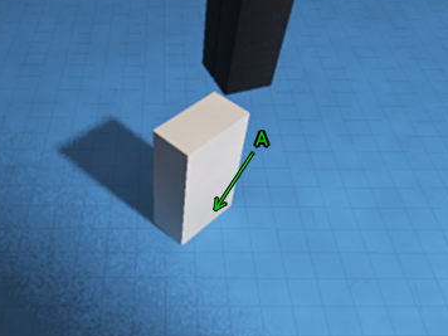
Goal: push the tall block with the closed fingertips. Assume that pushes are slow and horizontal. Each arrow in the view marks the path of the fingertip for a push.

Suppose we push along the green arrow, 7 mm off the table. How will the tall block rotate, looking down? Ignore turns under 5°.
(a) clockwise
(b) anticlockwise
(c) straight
a
